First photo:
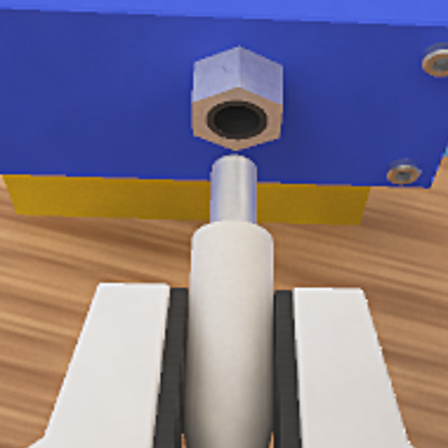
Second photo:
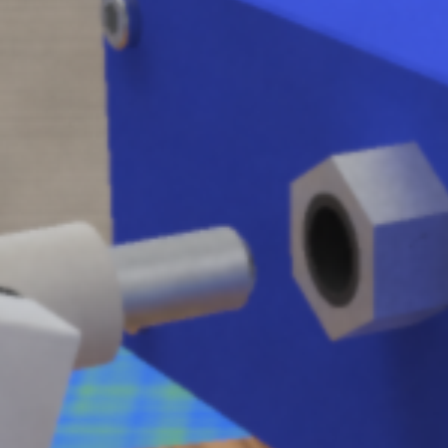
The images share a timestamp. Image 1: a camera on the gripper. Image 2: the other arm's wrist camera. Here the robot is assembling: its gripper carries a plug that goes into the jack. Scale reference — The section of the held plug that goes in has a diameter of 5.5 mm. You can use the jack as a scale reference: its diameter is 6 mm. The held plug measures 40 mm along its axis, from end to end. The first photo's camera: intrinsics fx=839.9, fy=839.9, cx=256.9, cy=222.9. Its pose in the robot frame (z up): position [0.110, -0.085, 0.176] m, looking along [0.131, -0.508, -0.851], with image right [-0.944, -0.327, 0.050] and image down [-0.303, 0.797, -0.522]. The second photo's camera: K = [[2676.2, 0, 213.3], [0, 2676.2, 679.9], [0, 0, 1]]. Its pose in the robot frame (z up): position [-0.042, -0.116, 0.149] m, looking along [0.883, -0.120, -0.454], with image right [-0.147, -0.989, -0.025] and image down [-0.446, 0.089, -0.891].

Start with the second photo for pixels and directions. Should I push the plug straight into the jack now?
Yes. It's lined up and straight, so guide it straight in.
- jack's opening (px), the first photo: [237, 120]
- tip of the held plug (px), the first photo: [234, 164]
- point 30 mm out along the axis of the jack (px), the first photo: [231, 339]
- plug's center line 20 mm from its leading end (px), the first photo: [230, 312]
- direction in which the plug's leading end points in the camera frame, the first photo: [0.01, -0.85, 0.52]
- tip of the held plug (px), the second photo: [241, 265]
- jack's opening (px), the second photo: [331, 250]
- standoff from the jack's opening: 6.8 mm
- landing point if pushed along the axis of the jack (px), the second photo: [330, 249]
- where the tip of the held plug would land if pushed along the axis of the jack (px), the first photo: [235, 120]

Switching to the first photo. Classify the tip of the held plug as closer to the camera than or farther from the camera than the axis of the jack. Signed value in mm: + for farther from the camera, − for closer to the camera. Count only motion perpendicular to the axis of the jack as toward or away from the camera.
0.0

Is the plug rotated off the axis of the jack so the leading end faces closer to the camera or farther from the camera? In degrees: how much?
0°
